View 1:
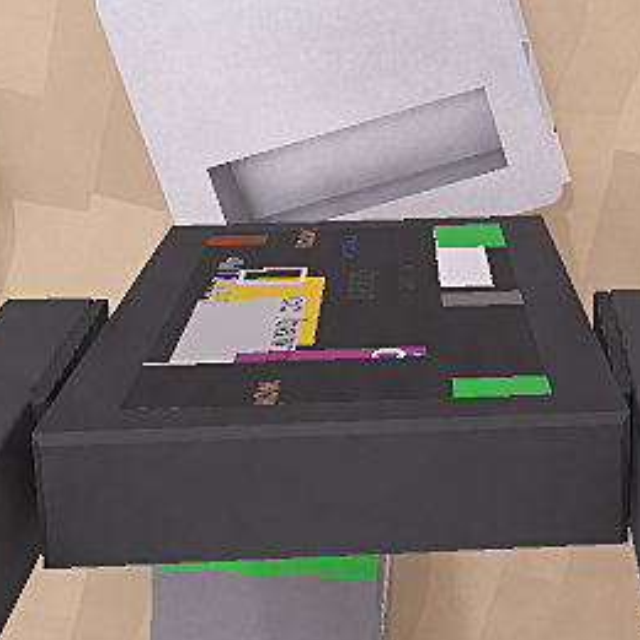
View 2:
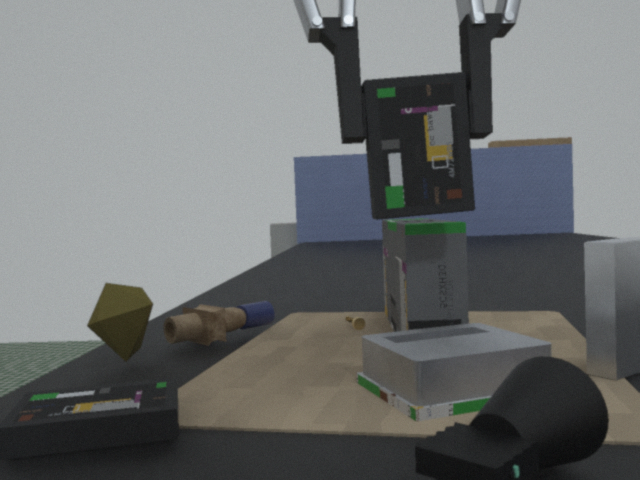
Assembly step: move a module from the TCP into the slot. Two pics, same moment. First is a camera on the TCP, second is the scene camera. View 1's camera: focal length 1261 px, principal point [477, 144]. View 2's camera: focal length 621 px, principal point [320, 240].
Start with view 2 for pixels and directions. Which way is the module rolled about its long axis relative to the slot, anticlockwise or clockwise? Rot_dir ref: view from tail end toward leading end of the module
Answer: clockwise
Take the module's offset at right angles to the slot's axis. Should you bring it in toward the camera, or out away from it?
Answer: Out away from it
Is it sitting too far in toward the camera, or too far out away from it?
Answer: Too far in toward the camera
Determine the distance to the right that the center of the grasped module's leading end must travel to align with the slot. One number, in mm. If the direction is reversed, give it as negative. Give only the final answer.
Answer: 4.9
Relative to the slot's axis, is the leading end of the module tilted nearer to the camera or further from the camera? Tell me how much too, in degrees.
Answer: 1° further
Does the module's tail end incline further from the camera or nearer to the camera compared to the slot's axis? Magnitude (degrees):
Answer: 1° nearer
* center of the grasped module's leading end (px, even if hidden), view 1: [359, 262]
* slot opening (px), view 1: [357, 167]
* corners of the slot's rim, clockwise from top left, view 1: [206, 168], [484, 86], [508, 167], [234, 247]
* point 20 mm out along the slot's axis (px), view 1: [348, 194]
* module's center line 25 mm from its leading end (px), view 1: [353, 323]
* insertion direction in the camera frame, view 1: [-0.01, -0.21, 0.98]
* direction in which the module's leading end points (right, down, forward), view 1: [-0.06, -0.20, 0.98]
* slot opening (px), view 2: [436, 334]
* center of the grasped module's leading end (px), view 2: [423, 215]
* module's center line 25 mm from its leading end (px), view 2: [418, 164]
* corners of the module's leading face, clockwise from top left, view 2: [373, 219], [467, 210], [473, 210], [377, 219]
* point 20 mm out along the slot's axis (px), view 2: [435, 295]
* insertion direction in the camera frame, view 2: [0.04, 1.00, 0.05]
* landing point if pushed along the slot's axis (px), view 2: [426, 335]
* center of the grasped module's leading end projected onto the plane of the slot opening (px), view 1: [386, 162]
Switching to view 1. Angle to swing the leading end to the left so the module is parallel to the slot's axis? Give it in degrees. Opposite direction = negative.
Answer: -3
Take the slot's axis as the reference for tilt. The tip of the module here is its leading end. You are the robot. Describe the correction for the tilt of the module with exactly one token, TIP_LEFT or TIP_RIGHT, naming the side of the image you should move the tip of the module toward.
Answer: TIP_RIGHT
